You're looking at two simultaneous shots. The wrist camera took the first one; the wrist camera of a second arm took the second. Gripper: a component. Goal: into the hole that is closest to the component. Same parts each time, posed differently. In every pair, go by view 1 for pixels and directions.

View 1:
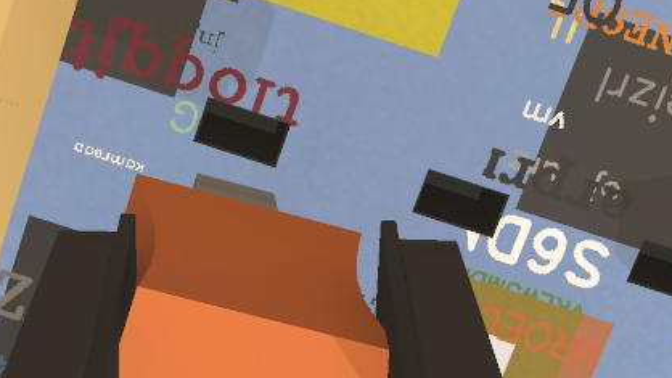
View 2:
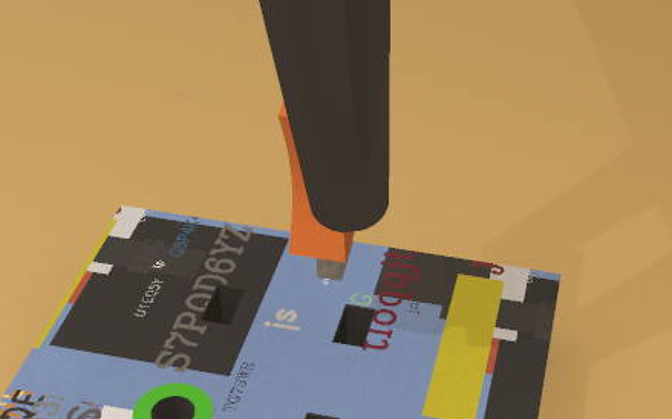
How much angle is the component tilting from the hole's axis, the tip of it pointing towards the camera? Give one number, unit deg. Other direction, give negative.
1

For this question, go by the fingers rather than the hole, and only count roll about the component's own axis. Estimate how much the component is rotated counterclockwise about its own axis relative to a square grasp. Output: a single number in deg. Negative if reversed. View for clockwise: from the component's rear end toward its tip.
-16

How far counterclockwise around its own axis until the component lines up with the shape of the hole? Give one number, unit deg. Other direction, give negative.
-1

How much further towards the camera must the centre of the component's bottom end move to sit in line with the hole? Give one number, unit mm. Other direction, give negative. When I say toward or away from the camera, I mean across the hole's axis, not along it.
2.8

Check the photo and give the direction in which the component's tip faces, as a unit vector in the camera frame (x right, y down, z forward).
[-0.08, -0.28, 0.96]

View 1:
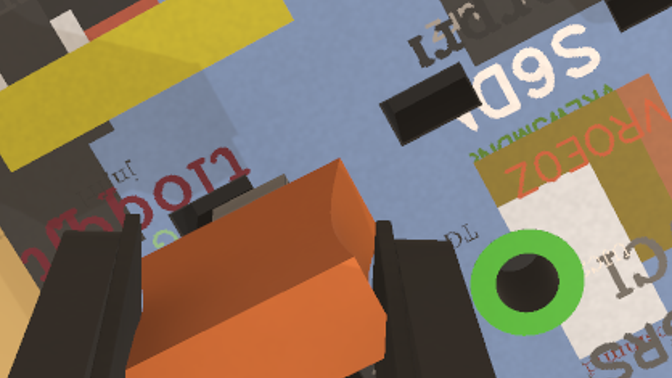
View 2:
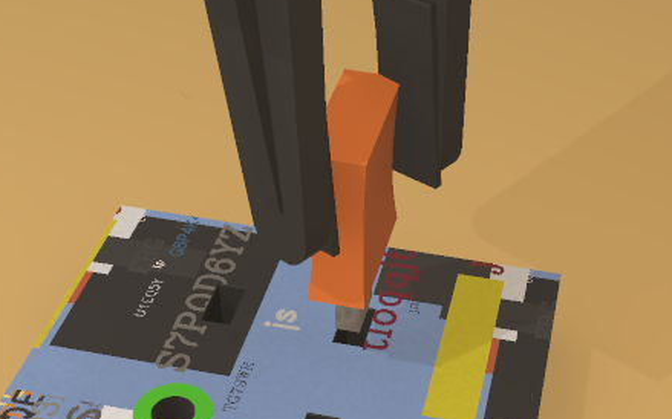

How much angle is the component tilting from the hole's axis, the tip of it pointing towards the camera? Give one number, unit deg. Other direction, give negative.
0

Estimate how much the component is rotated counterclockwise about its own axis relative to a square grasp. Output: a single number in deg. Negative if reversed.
30

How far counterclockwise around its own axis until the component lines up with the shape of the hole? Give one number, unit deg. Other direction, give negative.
1

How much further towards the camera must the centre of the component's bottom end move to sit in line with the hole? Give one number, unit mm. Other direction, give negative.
-3.6

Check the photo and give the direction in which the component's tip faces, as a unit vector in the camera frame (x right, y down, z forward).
[0.01, -0.25, 0.97]

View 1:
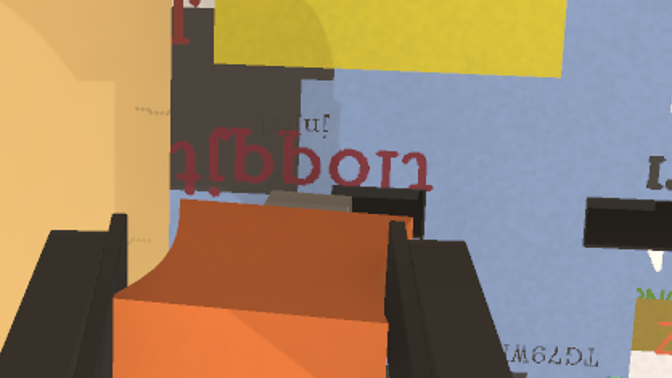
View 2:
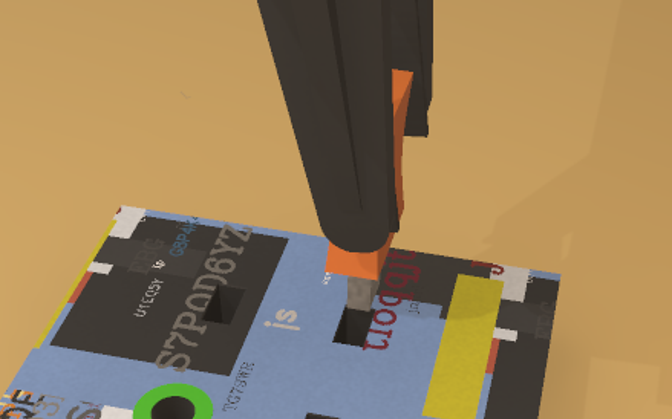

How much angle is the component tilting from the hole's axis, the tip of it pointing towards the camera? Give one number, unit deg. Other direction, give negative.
0

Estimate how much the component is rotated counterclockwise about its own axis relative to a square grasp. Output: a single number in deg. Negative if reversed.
0

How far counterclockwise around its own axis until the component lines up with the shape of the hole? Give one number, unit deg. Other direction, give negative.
0

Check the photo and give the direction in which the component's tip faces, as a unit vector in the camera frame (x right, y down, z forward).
[0.17, -0.24, 0.96]

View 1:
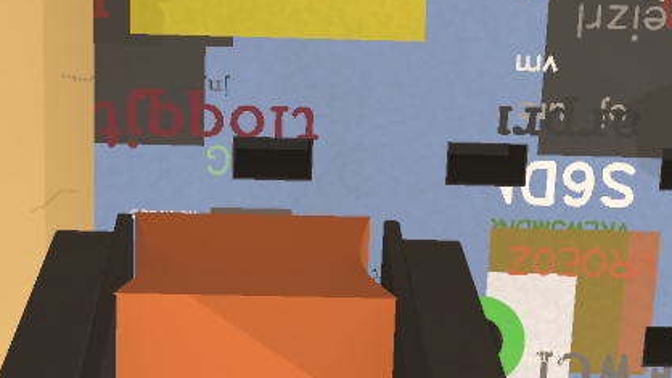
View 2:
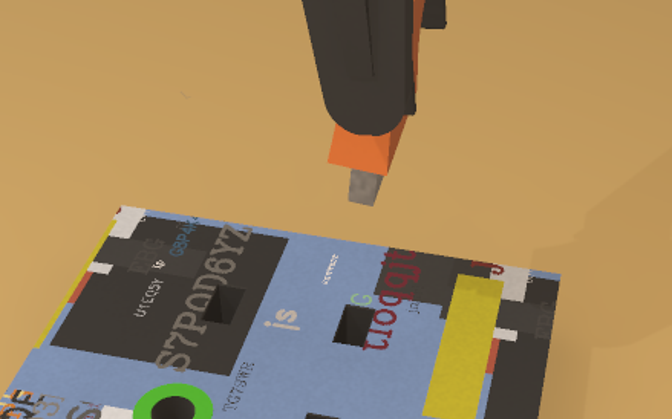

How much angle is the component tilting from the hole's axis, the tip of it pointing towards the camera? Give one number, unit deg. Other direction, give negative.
-5

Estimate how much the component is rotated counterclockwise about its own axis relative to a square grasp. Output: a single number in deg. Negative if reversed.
0

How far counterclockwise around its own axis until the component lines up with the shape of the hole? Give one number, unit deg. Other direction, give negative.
0

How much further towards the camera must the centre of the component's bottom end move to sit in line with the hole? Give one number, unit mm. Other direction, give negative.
-1.1

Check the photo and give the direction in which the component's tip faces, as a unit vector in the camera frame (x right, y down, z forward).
[-0.01, -0.17, 0.99]

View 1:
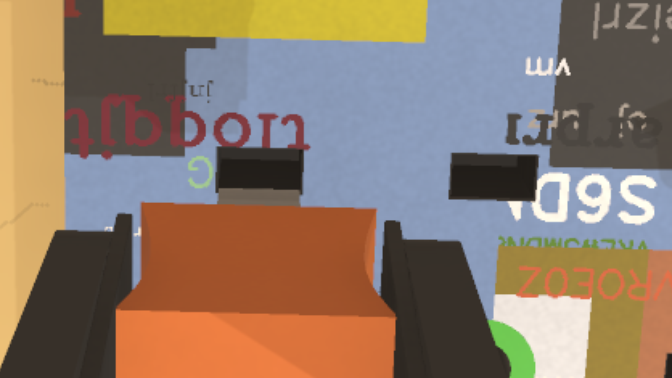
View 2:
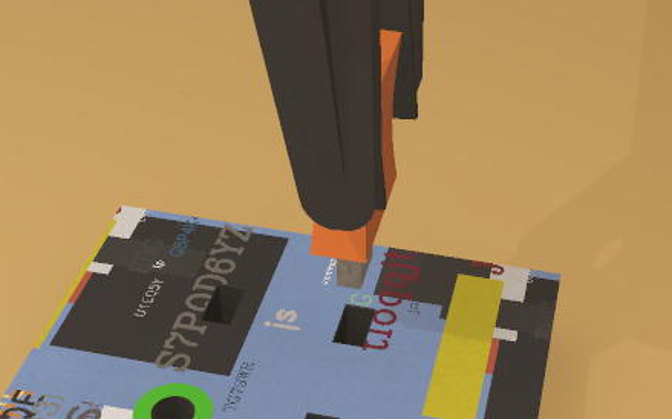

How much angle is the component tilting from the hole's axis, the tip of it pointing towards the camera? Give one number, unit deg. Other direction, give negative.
0

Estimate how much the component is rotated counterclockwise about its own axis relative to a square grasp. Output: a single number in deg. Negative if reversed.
0

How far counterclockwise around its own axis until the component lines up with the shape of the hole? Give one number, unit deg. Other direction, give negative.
0

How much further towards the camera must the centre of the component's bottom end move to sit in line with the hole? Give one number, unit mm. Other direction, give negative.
0.0

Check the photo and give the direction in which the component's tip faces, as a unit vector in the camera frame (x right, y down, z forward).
[0.01, -0.25, 0.97]

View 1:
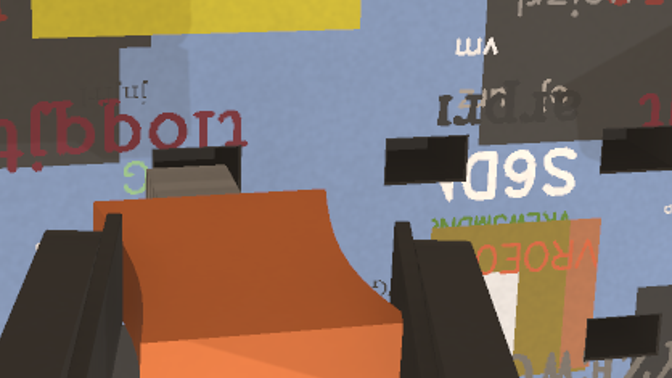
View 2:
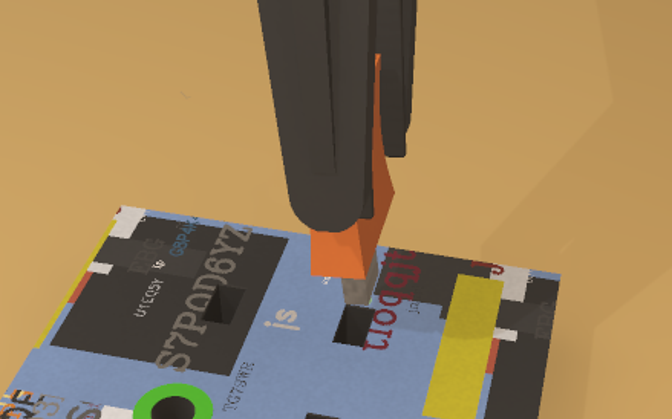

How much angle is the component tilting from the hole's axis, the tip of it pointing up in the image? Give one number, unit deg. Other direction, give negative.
7

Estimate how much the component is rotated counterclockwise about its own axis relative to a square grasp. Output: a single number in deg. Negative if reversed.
-2

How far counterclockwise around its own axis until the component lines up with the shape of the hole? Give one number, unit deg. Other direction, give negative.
0

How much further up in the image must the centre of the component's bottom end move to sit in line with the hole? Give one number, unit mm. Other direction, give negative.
-0.7

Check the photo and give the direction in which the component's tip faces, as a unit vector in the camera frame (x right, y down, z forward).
[-0.24, -0.36, 0.90]
